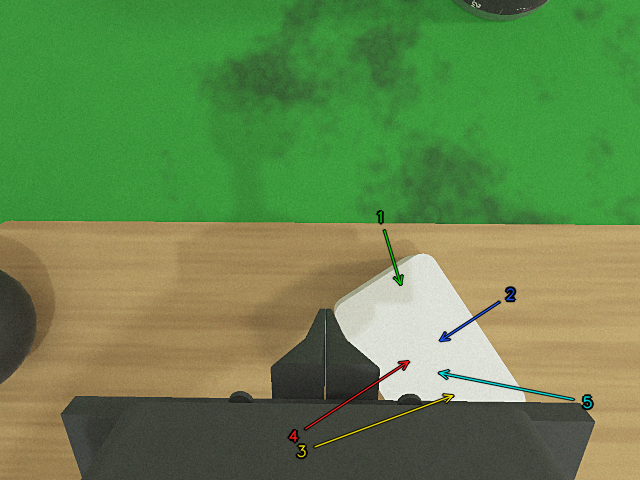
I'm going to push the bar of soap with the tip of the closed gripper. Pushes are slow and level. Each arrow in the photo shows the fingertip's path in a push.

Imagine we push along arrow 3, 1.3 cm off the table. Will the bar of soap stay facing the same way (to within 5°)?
No

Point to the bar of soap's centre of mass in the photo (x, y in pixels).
(422, 351)
